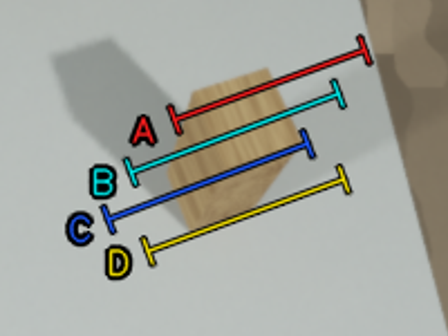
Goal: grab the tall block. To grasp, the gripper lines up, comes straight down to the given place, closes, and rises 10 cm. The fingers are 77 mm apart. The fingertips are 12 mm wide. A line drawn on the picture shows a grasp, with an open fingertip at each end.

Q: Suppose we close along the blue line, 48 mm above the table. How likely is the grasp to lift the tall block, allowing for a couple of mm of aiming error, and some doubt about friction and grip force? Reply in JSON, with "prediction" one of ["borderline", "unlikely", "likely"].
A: {"prediction": "likely"}
